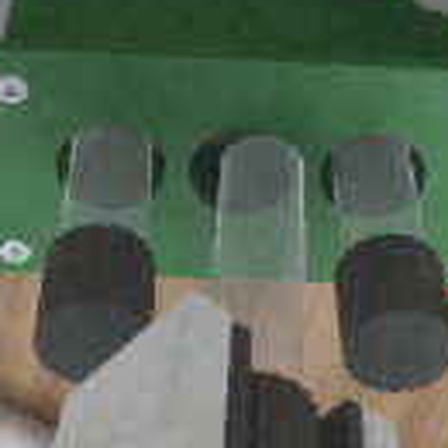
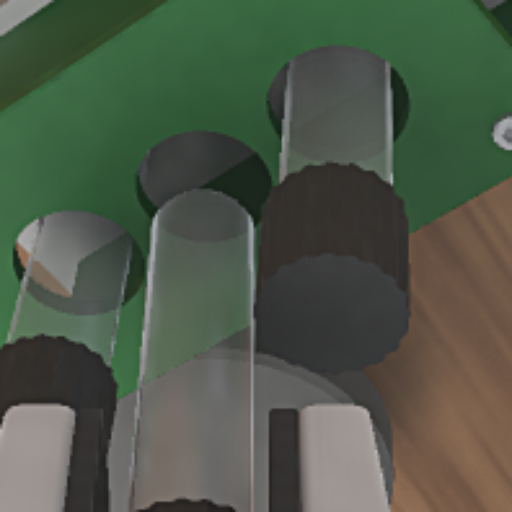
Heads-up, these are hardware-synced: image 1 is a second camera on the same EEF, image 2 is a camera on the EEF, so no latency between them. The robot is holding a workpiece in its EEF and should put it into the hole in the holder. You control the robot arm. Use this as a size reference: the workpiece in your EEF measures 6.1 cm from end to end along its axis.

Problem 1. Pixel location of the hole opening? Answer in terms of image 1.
(242, 172)
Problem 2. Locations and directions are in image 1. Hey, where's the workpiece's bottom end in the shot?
(262, 164)
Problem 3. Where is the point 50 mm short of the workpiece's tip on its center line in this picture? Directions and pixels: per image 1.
(255, 439)
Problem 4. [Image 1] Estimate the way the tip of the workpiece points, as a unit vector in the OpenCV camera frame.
[0.00, -0.50, 0.86]
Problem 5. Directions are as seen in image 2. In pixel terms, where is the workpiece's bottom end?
(203, 227)
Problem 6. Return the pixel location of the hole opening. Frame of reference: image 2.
(204, 187)
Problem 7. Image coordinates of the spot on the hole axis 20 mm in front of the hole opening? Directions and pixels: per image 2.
(187, 306)
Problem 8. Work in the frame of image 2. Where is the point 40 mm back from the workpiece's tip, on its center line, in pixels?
(191, 497)
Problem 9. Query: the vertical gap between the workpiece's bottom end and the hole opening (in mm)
1.9 mm
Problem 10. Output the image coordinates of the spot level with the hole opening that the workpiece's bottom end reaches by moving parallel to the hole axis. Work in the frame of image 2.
(204, 216)
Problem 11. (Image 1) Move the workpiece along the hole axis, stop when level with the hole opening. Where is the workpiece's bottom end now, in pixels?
(261, 155)
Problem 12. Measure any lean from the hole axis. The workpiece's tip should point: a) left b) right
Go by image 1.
a
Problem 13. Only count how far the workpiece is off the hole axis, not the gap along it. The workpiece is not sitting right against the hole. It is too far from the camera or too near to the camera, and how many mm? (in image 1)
Too near to the camera, by 2.9 mm.
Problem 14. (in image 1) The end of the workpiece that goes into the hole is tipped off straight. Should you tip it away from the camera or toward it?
toward
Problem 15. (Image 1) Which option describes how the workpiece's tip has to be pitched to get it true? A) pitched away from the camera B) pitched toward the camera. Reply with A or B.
B
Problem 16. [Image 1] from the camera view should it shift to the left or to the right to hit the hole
to the left
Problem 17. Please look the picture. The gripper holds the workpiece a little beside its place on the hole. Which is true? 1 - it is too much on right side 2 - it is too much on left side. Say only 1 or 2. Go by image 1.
1
